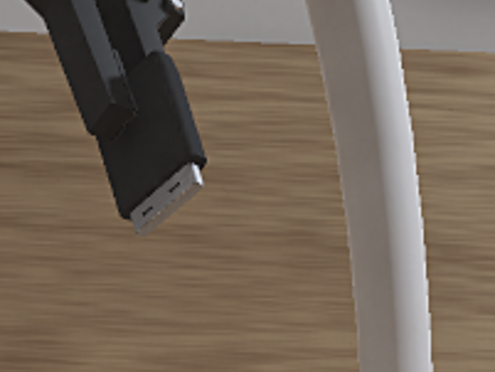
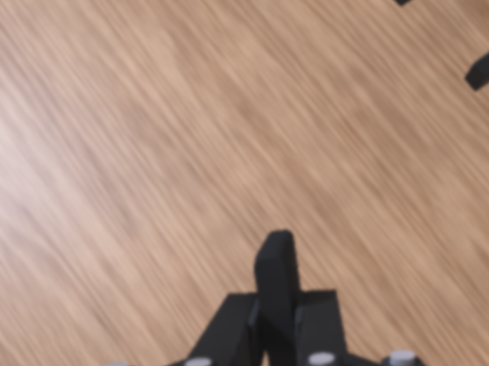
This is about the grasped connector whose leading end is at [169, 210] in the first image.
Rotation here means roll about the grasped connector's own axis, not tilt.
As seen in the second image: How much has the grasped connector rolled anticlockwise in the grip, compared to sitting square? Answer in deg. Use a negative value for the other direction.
+5
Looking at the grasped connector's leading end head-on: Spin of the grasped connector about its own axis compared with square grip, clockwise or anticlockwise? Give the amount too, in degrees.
5 deg clockwise
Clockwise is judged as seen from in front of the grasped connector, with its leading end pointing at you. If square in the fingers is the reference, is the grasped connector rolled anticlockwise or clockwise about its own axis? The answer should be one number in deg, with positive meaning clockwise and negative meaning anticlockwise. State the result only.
+5
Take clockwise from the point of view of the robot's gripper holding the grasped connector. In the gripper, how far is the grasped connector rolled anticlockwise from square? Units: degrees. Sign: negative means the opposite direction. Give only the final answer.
+5
